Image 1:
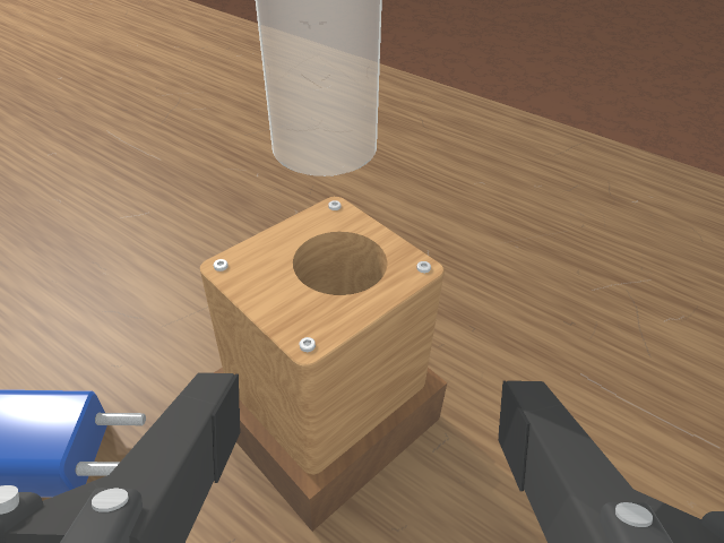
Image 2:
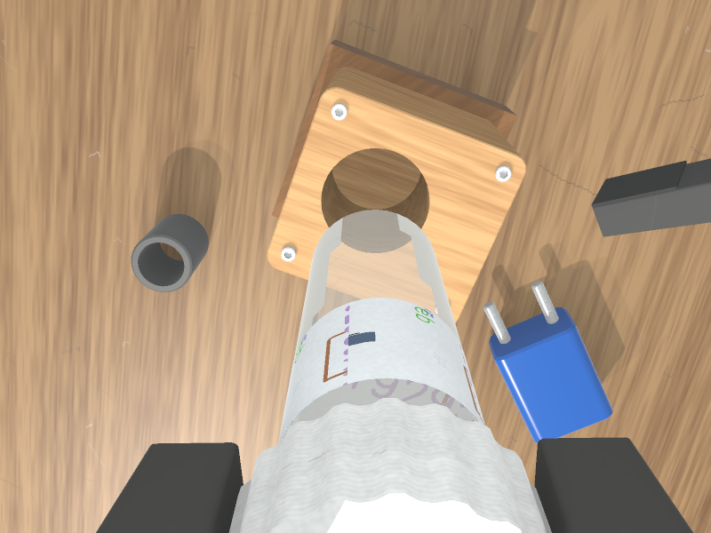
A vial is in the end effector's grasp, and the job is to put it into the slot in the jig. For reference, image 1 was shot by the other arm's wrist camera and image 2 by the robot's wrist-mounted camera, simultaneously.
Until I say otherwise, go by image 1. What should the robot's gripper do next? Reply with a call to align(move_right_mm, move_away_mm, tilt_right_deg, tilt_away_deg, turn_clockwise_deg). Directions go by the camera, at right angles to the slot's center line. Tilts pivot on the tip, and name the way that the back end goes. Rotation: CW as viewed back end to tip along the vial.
align(3.9, -2.0, 1, 1, 0)
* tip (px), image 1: [324, 148]
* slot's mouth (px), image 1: [340, 261]
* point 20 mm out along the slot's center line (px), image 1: [340, 206]
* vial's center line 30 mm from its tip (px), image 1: [320, 28]
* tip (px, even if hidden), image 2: [374, 268]
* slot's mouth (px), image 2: [375, 202]
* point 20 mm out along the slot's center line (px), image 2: [374, 225]
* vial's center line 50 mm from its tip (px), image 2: [380, 389]
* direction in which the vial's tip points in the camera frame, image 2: [0.01, -0.35, 0.94]
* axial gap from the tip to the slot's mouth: 36.6 mm
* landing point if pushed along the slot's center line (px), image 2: [375, 218]
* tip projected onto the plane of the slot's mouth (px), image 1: [327, 257]
